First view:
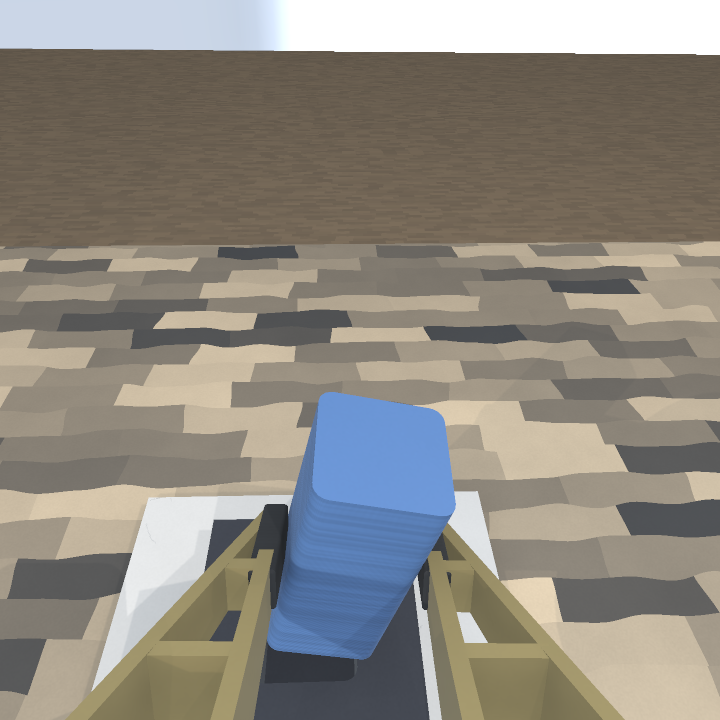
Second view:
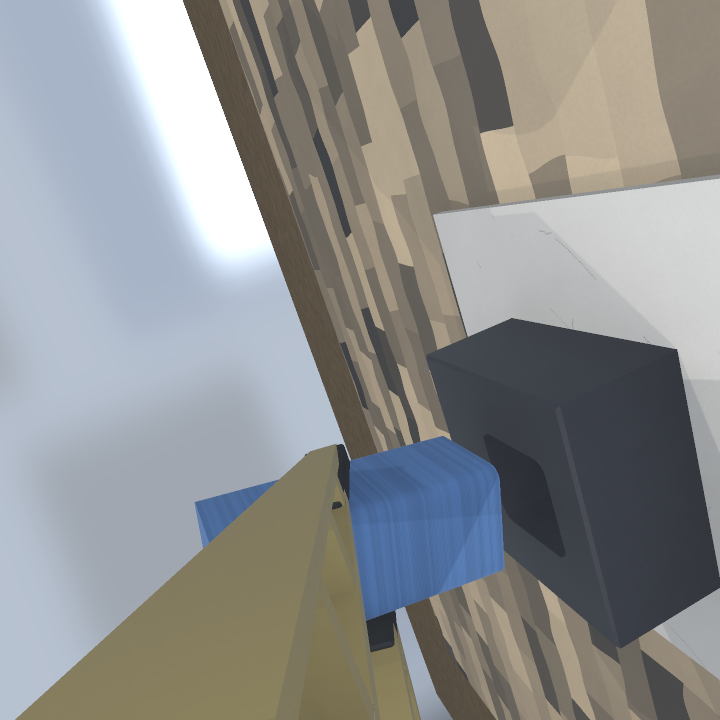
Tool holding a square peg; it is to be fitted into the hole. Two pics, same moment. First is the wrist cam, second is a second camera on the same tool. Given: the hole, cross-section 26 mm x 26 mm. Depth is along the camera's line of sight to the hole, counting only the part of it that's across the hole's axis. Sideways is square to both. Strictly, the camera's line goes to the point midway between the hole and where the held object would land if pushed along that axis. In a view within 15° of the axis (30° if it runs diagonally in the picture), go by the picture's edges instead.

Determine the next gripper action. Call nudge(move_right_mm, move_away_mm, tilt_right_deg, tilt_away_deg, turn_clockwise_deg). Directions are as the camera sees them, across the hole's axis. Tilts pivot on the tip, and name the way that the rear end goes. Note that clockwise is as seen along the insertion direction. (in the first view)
nudge(-4.6, 0.2, -12, 5, -2)
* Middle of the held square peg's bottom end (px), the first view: (322, 602)
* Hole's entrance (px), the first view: (306, 630)
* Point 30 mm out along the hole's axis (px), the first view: (301, 563)
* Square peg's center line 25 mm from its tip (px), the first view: (344, 548)
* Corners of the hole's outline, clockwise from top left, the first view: (260, 586), (354, 584), (357, 680), (250, 683)
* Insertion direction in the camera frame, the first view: [-0.02, 0.79, 0.62]
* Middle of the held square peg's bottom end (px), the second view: (469, 500)
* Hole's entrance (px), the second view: (522, 492)
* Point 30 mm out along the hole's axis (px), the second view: (412, 548)
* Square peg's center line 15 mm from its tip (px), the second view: (412, 518)
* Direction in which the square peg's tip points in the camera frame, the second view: [0.92, -0.19, 0.35]
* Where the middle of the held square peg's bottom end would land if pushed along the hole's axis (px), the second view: (517, 476)
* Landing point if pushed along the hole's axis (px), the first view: (324, 629)
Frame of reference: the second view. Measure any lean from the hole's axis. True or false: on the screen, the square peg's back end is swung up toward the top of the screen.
True
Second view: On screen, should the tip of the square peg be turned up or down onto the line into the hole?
up
